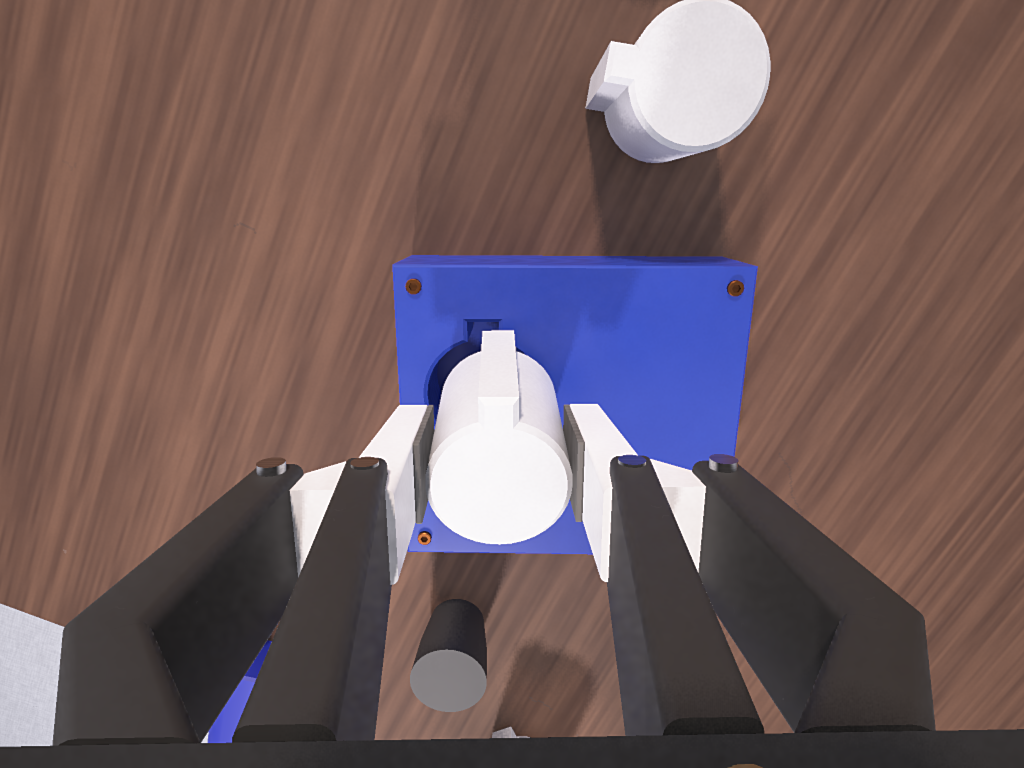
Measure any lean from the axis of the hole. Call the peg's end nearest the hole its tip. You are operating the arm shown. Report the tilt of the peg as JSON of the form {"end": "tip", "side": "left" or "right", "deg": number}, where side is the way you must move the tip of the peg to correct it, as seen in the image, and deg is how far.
{"end": "tip", "side": "right", "deg": 3}
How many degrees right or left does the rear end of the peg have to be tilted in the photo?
3° left.
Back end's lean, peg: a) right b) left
a
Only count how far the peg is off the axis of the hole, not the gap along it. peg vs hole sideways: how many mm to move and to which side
4.3 mm, left
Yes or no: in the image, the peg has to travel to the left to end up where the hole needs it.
Yes
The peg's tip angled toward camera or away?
toward
